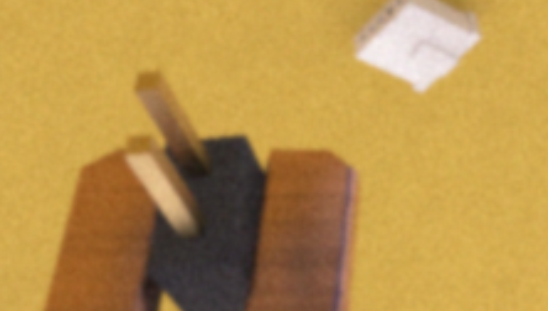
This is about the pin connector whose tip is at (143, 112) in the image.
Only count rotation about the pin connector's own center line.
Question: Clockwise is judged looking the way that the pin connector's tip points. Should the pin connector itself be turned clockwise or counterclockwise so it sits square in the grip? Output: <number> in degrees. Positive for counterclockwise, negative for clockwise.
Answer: +5
